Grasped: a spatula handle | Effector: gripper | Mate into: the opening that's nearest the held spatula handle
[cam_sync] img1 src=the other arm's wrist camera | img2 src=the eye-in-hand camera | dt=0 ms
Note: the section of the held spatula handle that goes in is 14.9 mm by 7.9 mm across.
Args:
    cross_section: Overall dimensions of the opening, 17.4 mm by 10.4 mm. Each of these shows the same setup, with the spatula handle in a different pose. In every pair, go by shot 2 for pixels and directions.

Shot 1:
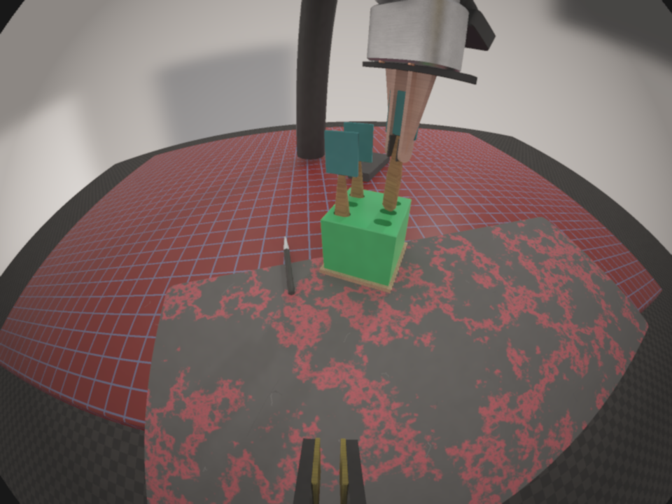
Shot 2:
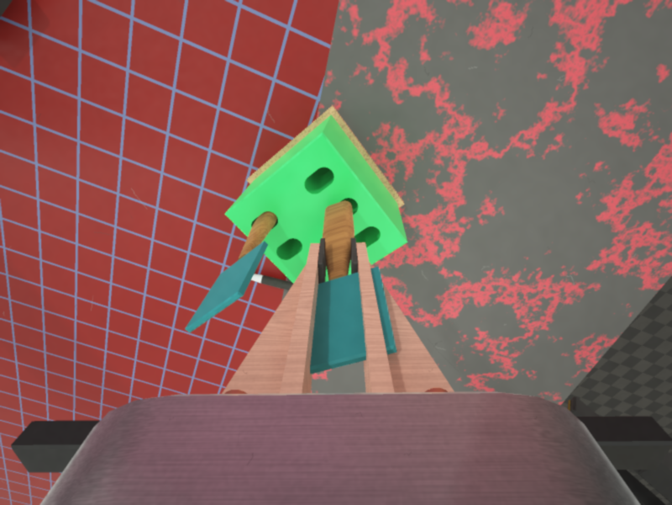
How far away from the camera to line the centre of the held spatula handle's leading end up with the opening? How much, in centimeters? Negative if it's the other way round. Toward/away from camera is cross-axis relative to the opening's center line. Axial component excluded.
0.19
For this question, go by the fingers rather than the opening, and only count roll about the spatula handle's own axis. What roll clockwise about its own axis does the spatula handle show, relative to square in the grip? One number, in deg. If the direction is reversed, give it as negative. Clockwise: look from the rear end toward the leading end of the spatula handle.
-18
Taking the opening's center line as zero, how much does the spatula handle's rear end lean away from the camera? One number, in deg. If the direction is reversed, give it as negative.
-2
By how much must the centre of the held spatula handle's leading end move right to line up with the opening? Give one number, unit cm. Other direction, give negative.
0.30
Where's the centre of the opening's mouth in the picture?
(343, 210)
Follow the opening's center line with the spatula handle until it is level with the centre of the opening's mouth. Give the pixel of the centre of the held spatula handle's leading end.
(338, 206)
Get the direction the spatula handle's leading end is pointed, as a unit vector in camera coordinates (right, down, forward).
[0.01, -0.46, 0.89]

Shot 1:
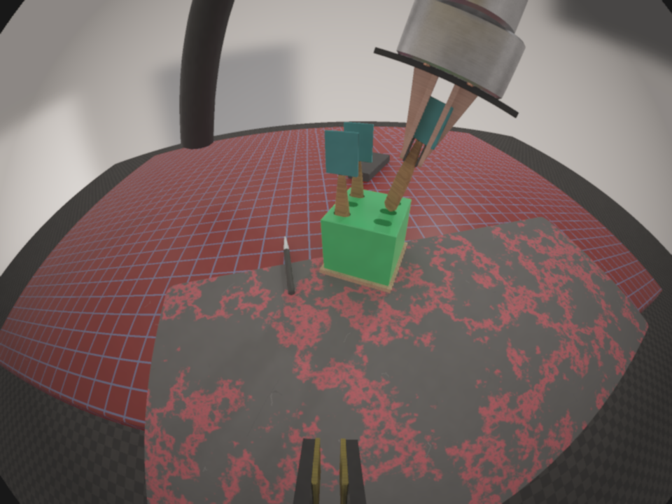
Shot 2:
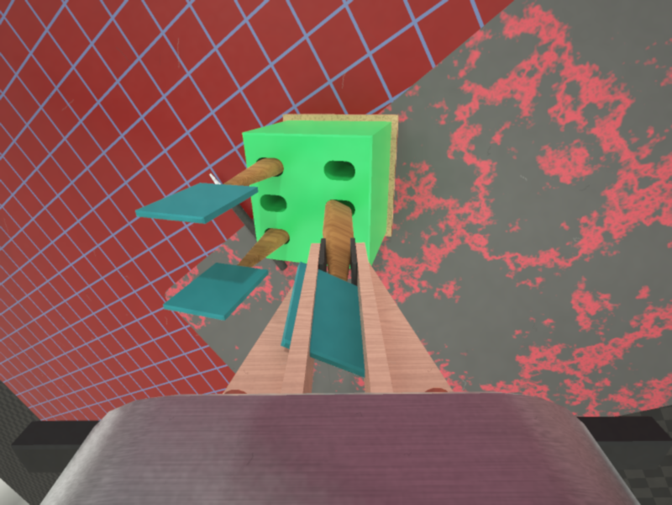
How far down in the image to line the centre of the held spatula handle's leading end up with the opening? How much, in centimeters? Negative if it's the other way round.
0.18
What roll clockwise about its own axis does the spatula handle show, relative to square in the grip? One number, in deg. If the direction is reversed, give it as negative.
28
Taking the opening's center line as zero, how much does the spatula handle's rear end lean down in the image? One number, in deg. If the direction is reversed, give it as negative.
0
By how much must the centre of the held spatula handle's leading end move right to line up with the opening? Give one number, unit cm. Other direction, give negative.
0.01
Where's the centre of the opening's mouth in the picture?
(339, 208)
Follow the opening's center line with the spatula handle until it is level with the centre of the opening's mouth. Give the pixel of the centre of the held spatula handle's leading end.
(339, 205)
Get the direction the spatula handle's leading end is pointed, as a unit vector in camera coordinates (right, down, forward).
[0.01, -0.46, 0.89]

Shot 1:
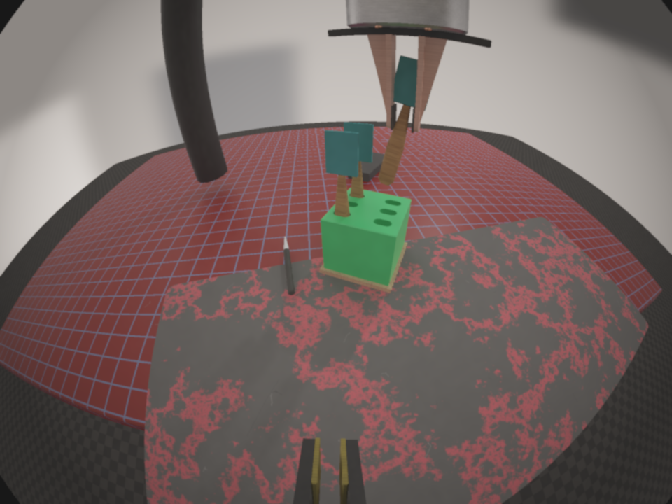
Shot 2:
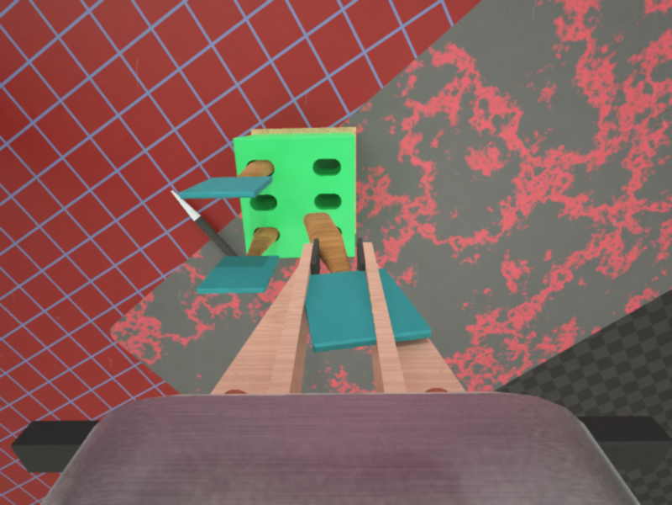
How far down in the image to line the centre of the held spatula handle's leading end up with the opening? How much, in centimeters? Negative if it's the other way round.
-0.21
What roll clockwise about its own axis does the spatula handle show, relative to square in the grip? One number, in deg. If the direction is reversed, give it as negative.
0
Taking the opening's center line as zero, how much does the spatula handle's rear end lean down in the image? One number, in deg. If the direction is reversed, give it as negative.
0
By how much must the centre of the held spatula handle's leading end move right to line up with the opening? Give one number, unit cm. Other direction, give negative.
0.55
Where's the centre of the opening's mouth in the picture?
(327, 201)
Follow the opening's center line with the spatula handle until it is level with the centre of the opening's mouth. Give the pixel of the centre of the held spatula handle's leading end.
(319, 205)
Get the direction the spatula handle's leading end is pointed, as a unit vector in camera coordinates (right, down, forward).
[-0.18, -0.35, 0.92]

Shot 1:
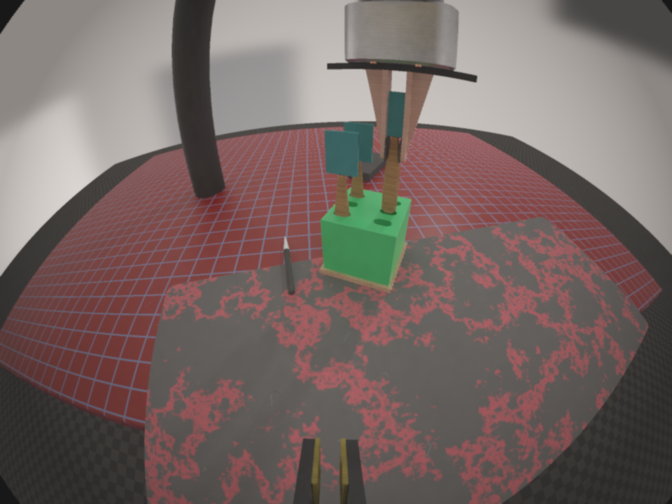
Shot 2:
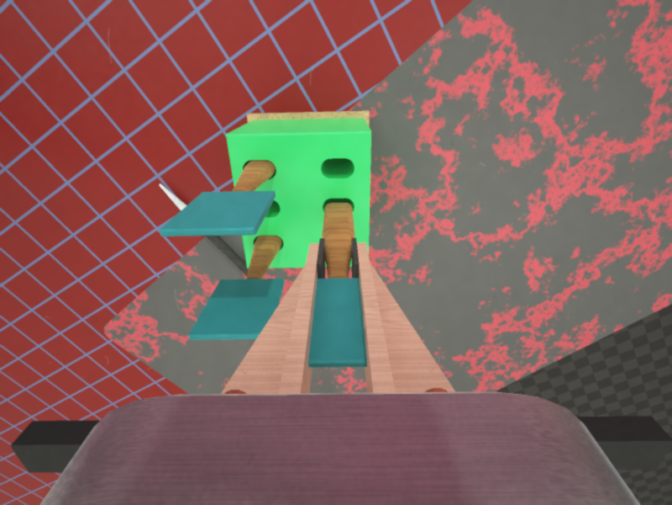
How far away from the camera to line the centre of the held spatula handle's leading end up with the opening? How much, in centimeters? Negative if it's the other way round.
0.00
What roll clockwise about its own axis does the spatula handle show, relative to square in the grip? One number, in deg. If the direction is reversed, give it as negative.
0
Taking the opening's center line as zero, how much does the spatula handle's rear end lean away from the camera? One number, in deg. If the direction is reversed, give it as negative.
0
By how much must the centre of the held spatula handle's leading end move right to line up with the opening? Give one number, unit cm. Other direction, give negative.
0.00
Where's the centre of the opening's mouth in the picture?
(338, 207)
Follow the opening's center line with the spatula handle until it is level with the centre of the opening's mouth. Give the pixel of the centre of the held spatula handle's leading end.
(338, 207)
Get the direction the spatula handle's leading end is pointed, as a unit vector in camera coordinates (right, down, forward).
[0.01, -0.46, 0.89]

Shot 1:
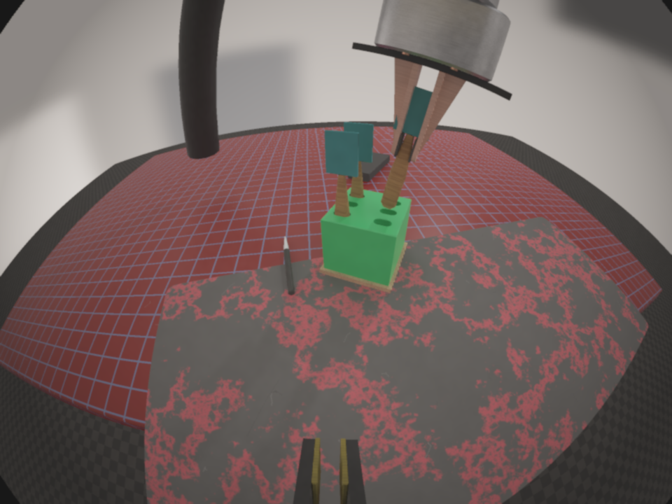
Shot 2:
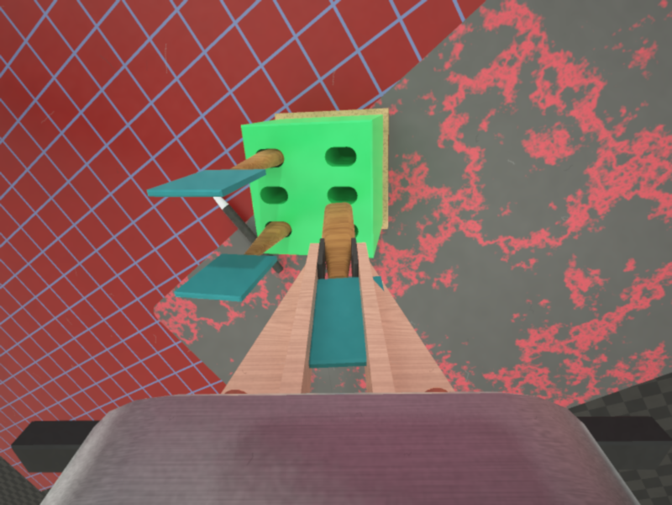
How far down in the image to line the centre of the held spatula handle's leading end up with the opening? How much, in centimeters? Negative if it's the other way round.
-0.45
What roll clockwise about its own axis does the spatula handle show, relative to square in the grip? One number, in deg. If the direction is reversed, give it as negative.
-3
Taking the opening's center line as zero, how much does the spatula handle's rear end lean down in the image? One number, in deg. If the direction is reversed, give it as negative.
3
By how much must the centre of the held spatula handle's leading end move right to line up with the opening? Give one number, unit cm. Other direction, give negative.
0.05
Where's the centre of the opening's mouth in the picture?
(342, 195)
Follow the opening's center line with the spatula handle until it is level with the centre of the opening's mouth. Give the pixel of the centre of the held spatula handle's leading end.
(341, 203)
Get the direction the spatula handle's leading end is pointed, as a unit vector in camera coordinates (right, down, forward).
[0.01, -0.46, 0.89]
